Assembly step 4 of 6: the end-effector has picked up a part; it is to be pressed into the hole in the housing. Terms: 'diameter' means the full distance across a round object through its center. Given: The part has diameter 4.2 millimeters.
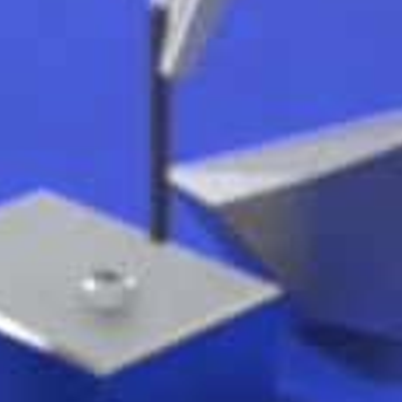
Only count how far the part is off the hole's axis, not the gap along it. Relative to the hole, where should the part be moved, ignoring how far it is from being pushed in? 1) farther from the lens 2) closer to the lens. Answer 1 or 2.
1
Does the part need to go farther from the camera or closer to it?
Farther from the camera, by 2.4 mm.
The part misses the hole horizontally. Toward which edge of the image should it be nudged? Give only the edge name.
left
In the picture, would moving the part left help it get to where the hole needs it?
Yes
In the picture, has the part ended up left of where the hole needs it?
No
